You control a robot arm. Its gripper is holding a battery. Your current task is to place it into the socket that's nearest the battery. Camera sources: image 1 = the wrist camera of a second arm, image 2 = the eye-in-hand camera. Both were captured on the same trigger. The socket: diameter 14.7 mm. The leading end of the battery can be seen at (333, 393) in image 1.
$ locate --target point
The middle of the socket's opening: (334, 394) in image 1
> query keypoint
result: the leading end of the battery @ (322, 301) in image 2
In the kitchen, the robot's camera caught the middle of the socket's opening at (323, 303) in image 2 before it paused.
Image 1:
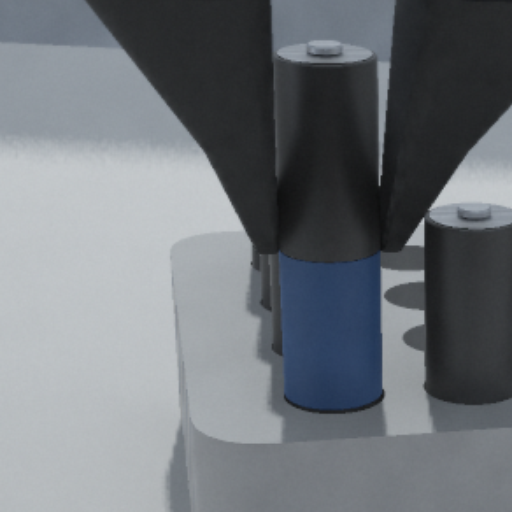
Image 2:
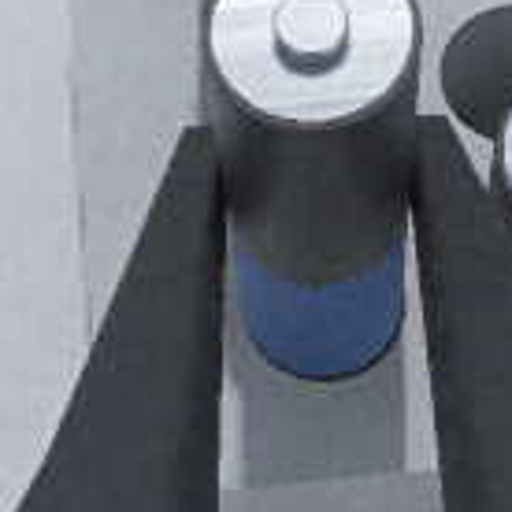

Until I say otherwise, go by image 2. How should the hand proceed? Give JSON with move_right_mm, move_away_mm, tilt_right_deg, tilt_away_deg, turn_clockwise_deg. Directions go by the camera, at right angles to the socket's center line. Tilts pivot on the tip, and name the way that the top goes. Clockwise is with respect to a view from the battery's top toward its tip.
{"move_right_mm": 0.2, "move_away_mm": -0.1, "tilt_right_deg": 0, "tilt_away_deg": 0, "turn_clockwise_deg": 0}
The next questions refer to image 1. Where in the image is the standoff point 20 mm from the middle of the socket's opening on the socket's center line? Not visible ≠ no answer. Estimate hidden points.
(331, 264)
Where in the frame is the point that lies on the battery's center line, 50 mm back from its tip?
(324, 53)
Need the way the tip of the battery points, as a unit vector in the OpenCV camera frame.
[-0.05, 0.91, 0.41]
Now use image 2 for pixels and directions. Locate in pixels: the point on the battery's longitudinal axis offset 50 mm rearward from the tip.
(311, 30)
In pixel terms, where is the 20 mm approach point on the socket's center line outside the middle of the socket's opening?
(320, 215)
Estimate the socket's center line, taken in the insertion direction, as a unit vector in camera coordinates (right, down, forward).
[0.07, 0.35, 0.93]
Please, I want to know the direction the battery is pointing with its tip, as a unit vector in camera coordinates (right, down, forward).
[0.07, 0.35, 0.93]
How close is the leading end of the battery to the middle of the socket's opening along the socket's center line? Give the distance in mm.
0 mm
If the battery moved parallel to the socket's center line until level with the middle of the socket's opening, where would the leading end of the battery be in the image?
(322, 302)
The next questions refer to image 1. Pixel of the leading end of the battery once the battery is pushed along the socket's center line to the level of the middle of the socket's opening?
(333, 394)
